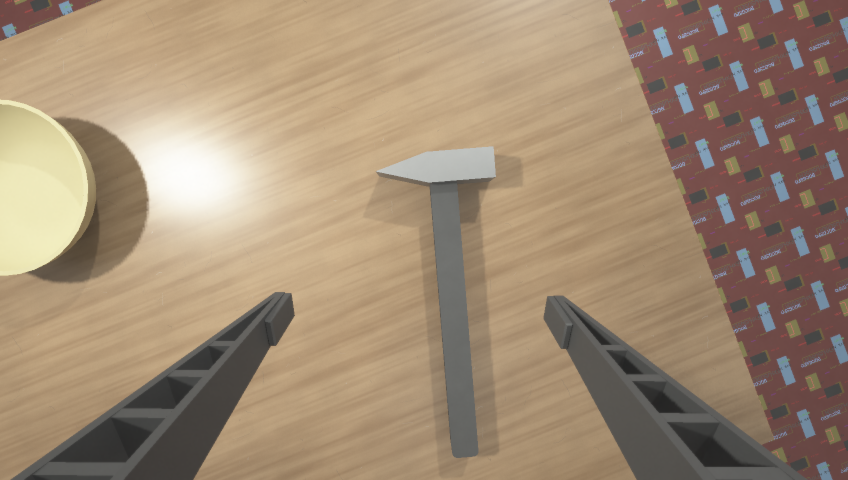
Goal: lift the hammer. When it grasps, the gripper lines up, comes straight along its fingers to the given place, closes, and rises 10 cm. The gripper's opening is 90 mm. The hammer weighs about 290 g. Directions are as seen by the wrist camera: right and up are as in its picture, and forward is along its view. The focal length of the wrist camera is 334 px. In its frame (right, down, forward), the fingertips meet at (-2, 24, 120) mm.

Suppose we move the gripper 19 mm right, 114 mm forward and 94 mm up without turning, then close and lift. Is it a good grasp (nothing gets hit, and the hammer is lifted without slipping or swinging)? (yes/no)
no

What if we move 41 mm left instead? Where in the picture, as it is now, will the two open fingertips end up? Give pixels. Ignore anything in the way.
(178, 304) and (430, 307)

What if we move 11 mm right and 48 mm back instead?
(255, 347) and (675, 352)
